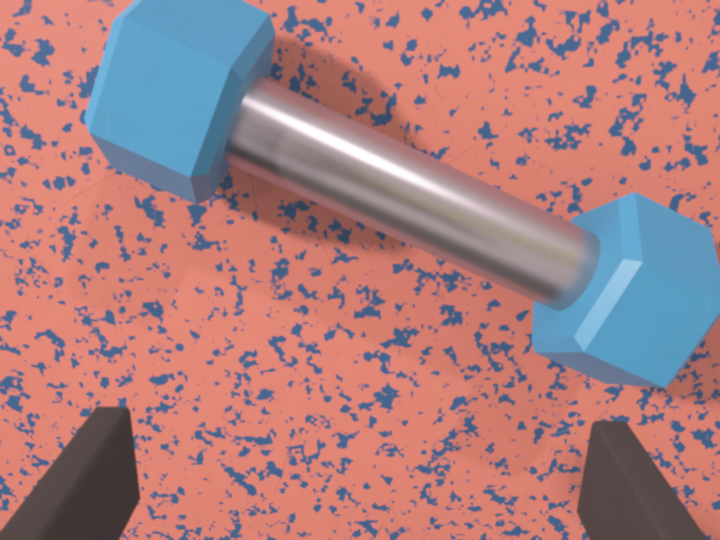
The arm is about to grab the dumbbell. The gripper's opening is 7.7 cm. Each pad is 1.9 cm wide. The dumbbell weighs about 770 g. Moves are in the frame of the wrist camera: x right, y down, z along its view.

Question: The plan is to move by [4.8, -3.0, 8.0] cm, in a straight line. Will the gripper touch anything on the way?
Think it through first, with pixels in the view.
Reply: Path of the gripper's tip: [359, 457] to [519, 277]
Height above the table: 9.7 cm to 1.2 cm
After 5.9 cm, a finger hits the dumbbell at [653, 299].
Answer: Yes.

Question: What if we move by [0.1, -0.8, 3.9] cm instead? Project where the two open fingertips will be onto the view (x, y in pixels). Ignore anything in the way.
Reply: [200, 369] and [526, 378]

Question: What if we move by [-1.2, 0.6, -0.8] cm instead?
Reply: [48, 500] and [526, 514]

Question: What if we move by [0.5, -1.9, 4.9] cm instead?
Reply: [229, 320] and [532, 329]
